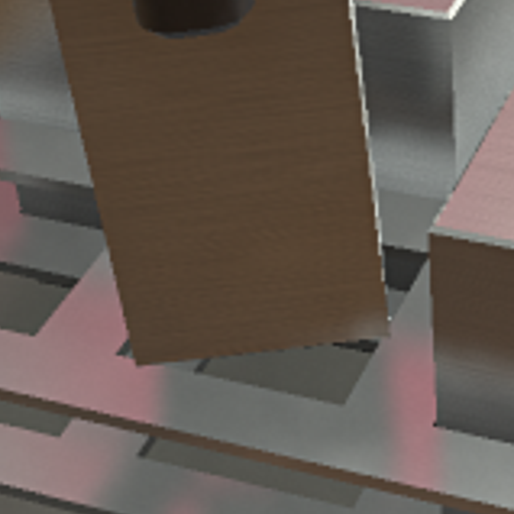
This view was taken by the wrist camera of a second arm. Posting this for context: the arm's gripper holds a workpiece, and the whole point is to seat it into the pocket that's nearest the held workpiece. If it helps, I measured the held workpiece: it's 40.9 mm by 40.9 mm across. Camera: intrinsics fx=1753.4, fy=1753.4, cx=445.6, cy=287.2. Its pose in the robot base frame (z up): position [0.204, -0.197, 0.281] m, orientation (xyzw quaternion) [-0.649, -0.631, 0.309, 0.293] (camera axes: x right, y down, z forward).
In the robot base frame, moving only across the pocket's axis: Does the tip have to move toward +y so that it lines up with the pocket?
yes
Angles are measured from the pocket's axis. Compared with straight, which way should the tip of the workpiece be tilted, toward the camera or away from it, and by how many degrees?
Away from the camera, 3.6°
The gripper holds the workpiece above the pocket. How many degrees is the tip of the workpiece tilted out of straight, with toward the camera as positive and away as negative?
+3.6°
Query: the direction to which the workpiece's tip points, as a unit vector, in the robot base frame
[0.06, 0.05, -1.00]
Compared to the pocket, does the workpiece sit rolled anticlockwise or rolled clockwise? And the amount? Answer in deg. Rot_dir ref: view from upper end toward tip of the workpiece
anticlockwise, 24.6°
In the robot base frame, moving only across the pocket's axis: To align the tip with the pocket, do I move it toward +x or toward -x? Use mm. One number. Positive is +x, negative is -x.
-5.9
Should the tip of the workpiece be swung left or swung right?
It should be swung left.
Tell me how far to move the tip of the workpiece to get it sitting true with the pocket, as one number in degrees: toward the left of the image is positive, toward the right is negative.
2.2°
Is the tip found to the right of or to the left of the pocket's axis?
left
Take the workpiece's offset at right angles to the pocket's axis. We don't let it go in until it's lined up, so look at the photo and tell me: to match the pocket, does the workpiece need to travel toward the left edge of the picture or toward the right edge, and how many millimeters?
Toward the right edge, 1.9 mm
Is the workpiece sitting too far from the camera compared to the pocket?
No
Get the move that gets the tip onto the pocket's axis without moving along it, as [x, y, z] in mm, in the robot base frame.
[-5.9, 1.1, 0.0]
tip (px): [263, 280]
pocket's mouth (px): [277, 302]
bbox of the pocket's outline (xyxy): [115, 212, 430, 406]
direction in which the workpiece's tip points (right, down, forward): [0.08, 0.80, 0.59]
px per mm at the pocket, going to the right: 5.7
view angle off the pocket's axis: 50.4°
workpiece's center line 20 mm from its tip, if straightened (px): [251, 185]
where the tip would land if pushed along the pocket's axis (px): [269, 324]
